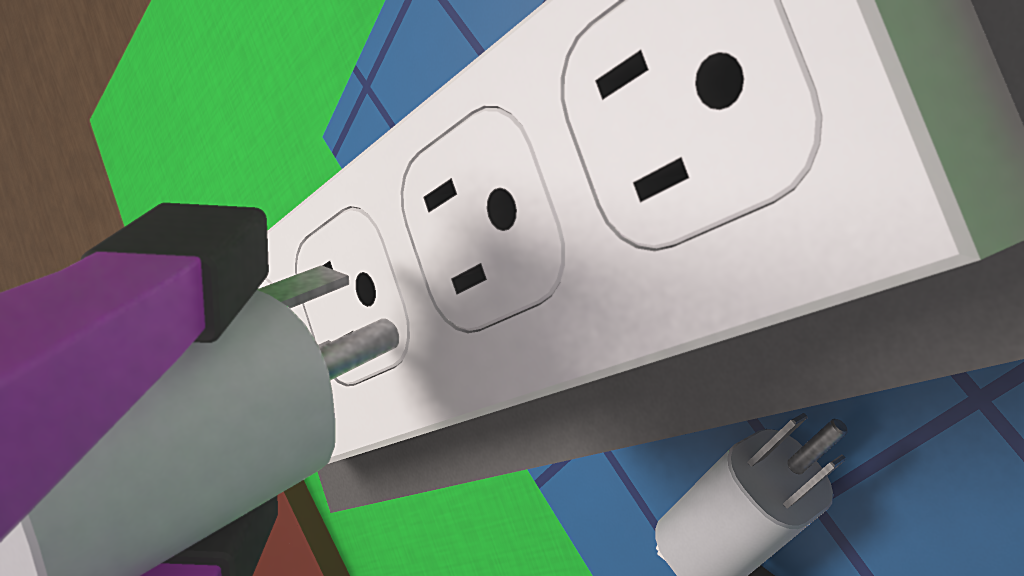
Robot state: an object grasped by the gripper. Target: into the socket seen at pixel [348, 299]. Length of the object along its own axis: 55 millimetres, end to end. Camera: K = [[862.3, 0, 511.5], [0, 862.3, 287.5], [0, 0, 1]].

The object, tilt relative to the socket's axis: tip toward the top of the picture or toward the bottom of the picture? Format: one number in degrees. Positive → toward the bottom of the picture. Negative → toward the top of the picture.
-9

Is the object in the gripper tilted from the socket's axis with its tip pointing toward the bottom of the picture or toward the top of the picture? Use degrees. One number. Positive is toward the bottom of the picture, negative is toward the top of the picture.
-9

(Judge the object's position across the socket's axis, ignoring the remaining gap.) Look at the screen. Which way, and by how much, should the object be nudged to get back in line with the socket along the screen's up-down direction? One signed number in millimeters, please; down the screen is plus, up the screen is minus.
-3.9 mm

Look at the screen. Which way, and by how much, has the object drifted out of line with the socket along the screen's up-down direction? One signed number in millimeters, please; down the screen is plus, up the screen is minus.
+3.9 mm

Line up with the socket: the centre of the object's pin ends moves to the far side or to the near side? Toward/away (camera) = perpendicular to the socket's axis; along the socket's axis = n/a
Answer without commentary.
far side

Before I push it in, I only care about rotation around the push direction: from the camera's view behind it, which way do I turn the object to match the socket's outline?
Counterclockwise

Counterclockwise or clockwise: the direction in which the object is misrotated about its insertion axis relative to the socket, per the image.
clockwise

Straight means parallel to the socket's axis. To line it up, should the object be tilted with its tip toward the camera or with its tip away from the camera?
Tilt it 3° with its tip toward the camera.

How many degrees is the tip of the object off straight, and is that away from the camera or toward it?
3°, away from the camera
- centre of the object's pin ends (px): (362, 321)
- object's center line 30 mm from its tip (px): (181, 403)
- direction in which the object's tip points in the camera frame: [0.63, -0.31, 0.71]
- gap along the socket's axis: 7.8 mm
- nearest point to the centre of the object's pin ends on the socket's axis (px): (307, 308)
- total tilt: 9 degrees
